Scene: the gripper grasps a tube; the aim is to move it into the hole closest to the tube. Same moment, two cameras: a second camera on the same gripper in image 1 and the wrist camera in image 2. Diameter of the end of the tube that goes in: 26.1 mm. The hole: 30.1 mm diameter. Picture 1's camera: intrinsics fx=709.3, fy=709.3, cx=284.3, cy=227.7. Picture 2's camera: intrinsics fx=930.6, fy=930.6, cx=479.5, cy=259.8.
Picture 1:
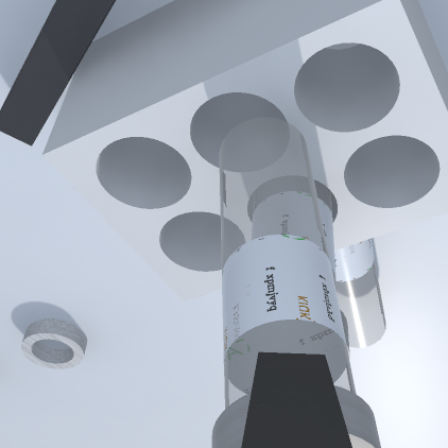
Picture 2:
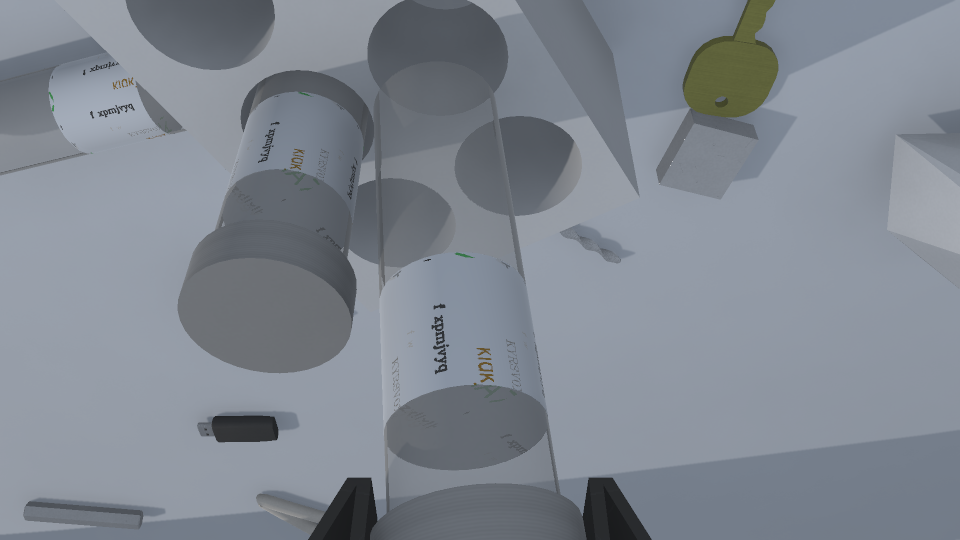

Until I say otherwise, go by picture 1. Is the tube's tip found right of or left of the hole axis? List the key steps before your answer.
Tip at (263, 153), hole at (239, 134)
Gap along the axis ≈ 7.9 mm
Pushed straight in, it lands at (264, 137)
Its miss has a component of 24.5 px right
Scale that way ≈ 3.32 px/mm
Offset = 24.5 / 3.32 = 7.4 mm
=> right

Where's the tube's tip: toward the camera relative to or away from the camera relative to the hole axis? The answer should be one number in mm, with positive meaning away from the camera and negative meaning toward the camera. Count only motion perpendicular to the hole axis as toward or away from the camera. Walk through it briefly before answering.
Picture 1: tip at (263, 153), hole at (239, 134)
Picture 2: tip at (434, 108), hole at (437, 58)
Let g be the gap along the axis, d the offset away from picture 1's camera, and s the offset to the right in picture 1
s ≈ 7.4 mm
In picture 1 it looks 5.0 mm out along the axis: 0.61 g + 0.79 d - 0.02 s = 5.0
In picture 2 it looks 0.0 mm across the axis (right is positive): -1.0 d + 0.06 s = 0.0
Solving: g = 7.9 mm, d = 0.4 mm
=> 0.4

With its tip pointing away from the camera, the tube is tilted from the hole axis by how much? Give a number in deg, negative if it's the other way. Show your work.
Tip at (263, 153)
50 mm back along its center line: (276, 269)
If it were straight, that would be at (257, 283)
The difference has a component of 13.2 px toward the camera
At about 2.72 px/mm, that's 13.2 / 2.72 = 4.9 mm
Its back end leans asin(4.9 / 50) = 6° that way, so its tip points away from the camera
=> 6
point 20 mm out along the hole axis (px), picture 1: (236, 178)
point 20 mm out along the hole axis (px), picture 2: (434, 113)
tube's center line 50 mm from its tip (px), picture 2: (452, 290)
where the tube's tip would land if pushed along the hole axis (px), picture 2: (436, 87)
